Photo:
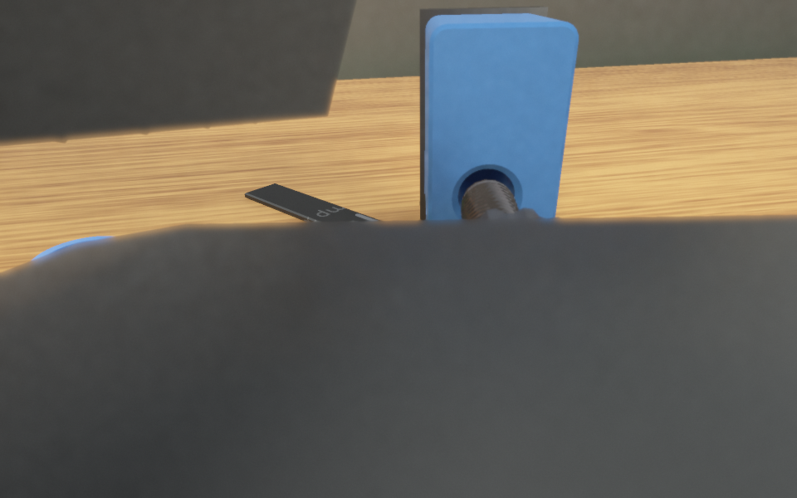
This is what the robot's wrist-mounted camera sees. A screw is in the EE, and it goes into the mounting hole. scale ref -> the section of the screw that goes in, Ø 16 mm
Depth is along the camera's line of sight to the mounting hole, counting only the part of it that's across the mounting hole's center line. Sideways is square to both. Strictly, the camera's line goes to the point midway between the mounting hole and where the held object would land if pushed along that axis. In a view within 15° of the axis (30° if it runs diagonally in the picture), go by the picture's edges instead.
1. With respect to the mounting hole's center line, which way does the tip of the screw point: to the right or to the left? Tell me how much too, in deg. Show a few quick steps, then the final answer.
Tip at [487, 204]
10 mm back along its center line: [490, 216]
If it were straight, that would be at [492, 218]
The difference has a component of 1.6 px to the left
At about 3.67 px/mm, that's 1.6 / 3.67 = 0.4 mm
Its back end leans asin(0.4 / 10) = 2° that way, so its tip points to the right
Final answer: 2° right
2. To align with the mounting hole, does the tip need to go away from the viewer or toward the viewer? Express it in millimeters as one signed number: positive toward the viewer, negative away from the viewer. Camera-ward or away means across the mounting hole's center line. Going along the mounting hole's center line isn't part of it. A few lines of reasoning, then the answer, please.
Tip at [487, 204], mounting hole at [487, 198]
Gap along the axis ≈ 1.9 mm
Pushed straight in, it lands at [486, 202]
Its miss has a component of 3.5 px away from the viewer
Scale that way ≈ 3.09 px/mm
Offset = 3.5 / 3.09 = 1.1 mm
Final answer: +1.1
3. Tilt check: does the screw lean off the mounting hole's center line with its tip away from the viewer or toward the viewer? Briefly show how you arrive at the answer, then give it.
If it were straight, the screw would be seen about 24° from end-on
It's seen about 21° from end-on
Its back end leans 24 - 21 = 3° toward the viewer, so its tip points away from the viewer
Final answer: away
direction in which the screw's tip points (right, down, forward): [0.08, -0.43, 0.90]
